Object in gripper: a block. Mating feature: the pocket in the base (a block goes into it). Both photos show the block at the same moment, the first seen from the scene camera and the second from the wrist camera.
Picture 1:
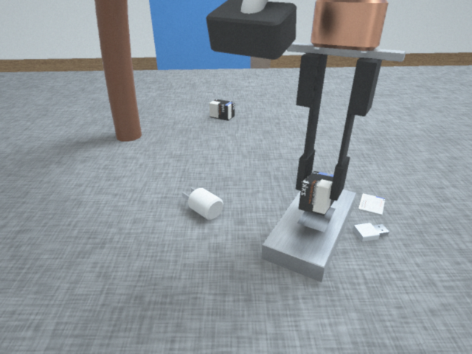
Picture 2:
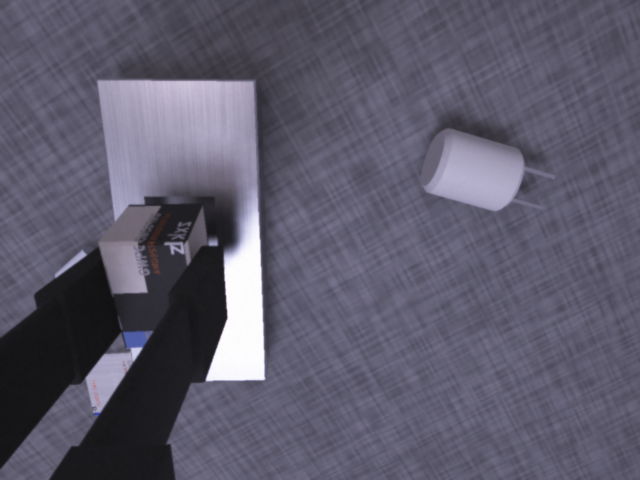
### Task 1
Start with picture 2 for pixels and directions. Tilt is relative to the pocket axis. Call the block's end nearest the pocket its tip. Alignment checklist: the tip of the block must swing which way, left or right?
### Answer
right
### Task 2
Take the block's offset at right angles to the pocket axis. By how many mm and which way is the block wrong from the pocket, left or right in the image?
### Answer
1 mm right
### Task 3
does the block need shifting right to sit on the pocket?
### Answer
no
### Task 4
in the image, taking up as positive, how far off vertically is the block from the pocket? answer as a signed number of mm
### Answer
+2 mm
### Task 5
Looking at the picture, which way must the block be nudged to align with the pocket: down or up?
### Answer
Down
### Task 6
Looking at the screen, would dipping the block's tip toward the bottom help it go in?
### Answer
Yes
